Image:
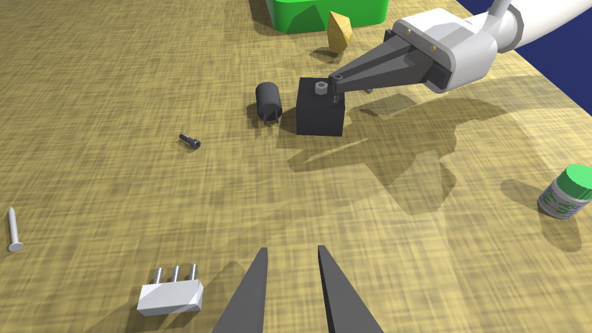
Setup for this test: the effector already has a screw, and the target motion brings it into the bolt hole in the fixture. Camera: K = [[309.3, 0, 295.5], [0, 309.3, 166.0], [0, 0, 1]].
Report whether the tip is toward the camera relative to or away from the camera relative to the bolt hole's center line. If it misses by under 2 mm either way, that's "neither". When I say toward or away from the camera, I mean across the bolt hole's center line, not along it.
Toward

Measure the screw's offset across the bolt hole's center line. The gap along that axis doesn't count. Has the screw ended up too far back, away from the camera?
No

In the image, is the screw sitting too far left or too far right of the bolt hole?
Right

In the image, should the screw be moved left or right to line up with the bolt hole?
Left

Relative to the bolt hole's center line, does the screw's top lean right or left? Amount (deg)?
Right, 2 degrees

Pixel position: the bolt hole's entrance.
(321, 84)

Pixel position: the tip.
(334, 101)

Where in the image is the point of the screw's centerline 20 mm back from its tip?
(337, 81)

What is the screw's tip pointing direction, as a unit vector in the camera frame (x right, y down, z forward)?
[-0.01, 0.74, 0.67]

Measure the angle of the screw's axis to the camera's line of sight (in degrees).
60 degrees

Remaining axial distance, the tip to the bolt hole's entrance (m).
0.002 m

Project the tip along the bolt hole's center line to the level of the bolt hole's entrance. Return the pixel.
(334, 103)
